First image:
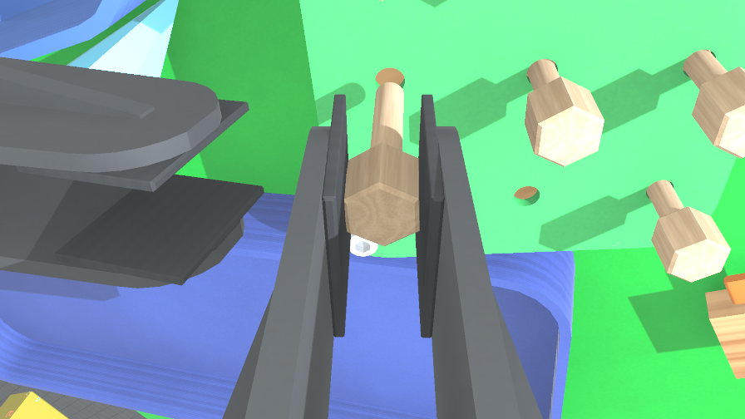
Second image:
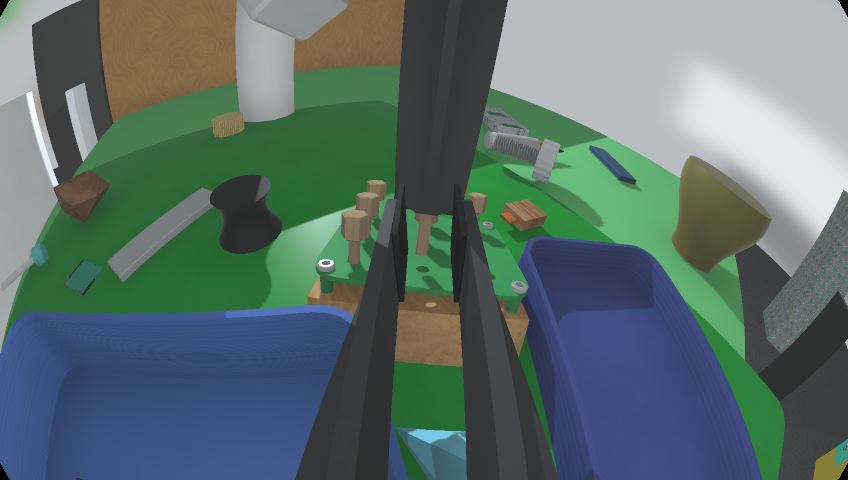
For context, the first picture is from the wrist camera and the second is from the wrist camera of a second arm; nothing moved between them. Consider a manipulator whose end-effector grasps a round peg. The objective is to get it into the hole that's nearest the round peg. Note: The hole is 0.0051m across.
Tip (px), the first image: x=389, y=94
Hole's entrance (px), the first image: x=389, y=81
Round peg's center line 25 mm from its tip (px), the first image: x=383, y=195
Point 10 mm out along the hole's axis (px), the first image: x=390, y=113
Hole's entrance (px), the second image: x=422, y=269
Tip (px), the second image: x=421, y=253
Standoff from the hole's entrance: 7 mm
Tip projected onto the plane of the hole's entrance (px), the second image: x=419, y=268
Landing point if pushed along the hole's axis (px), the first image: x=389, y=74

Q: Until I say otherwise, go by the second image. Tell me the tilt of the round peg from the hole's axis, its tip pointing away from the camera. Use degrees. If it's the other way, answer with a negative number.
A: +2

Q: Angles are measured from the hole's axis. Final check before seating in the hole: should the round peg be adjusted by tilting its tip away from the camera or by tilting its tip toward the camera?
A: It should be adjusted by tilting its tip 2° toward the camera.

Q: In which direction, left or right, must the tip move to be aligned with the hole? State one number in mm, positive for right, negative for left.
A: +1
